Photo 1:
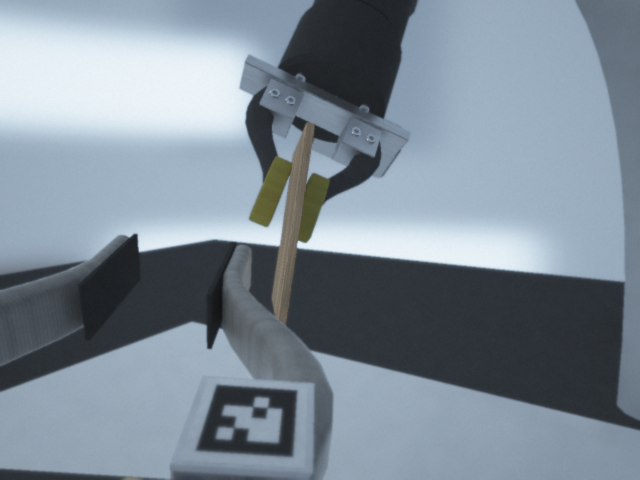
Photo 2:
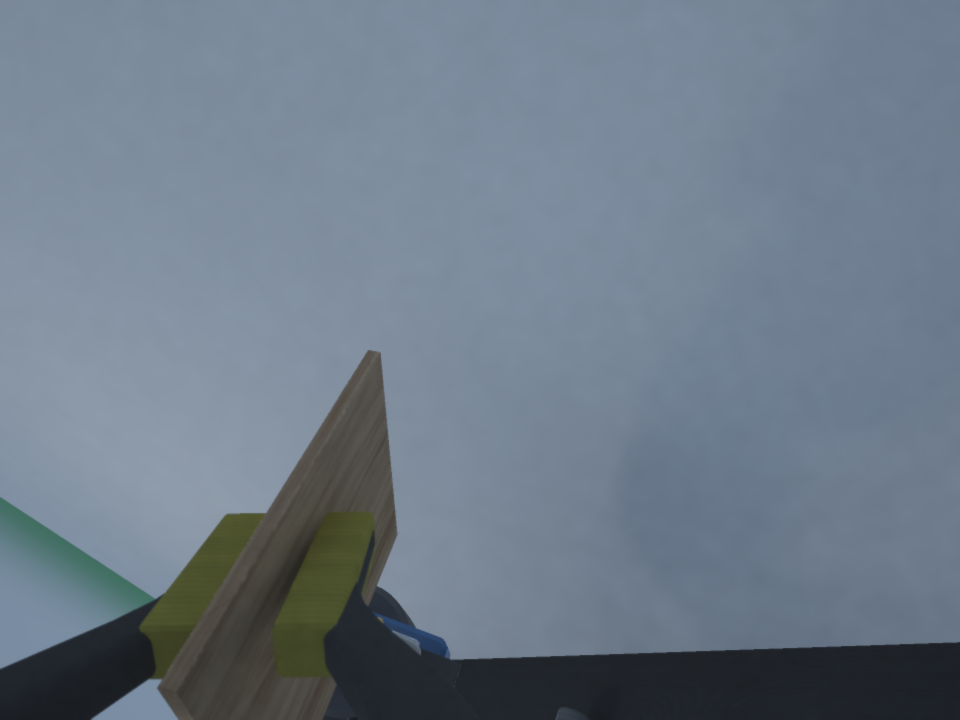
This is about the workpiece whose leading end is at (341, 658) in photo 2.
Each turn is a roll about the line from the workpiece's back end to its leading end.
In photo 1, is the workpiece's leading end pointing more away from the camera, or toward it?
toward
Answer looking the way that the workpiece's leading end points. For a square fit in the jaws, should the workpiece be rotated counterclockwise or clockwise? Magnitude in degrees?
counterclockwise, 14.4°
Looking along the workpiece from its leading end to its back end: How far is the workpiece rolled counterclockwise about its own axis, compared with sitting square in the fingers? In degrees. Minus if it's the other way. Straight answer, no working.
14.4
